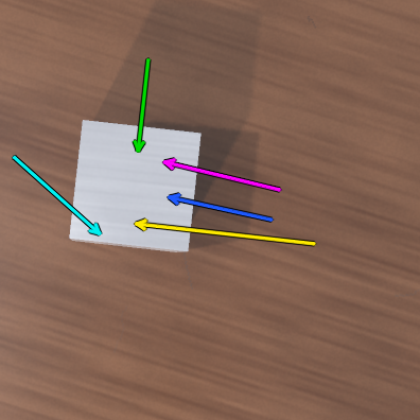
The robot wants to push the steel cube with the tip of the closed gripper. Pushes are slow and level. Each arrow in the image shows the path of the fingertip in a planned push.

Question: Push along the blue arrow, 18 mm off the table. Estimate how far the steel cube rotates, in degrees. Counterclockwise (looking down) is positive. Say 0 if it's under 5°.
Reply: 0
